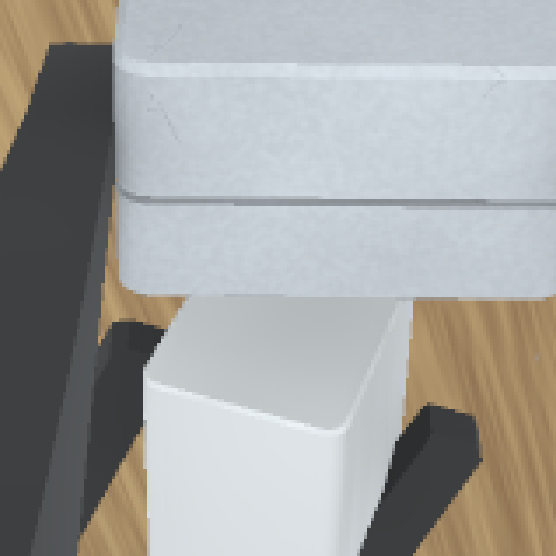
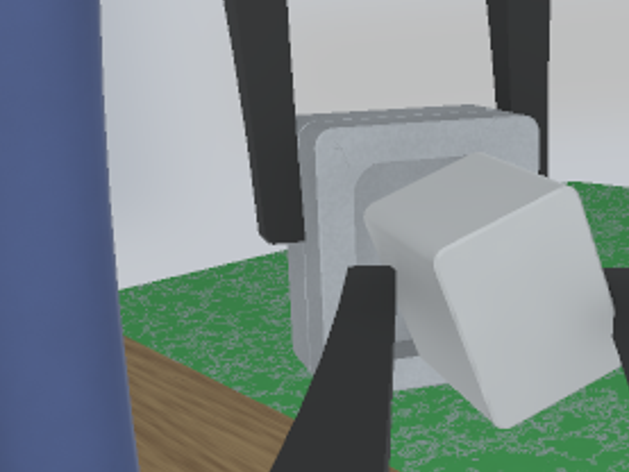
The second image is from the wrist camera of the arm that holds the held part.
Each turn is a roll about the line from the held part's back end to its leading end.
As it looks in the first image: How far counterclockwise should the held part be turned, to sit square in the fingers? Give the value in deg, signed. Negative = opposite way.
22
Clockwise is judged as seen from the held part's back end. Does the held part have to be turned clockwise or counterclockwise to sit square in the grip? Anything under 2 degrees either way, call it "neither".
clockwise
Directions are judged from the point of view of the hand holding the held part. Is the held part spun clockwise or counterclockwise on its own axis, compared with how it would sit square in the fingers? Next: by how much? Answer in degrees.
counterclockwise, 22 degrees
